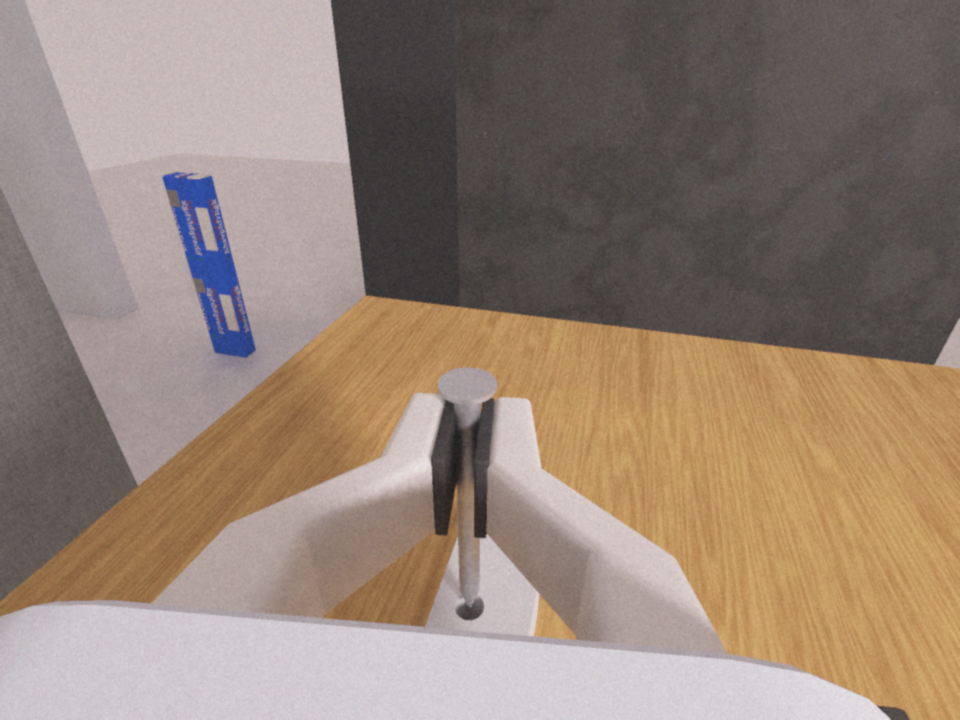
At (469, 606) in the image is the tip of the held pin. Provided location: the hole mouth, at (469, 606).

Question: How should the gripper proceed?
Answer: It's lined up and straight, so push it straight in.
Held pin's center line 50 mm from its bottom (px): (468, 465)
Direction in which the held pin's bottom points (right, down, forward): [0.00, 0.86, 0.51]
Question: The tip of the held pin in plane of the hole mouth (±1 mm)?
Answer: Yes
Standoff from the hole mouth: 0 mm
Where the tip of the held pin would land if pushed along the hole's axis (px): (469, 606)
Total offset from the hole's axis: 0 mm
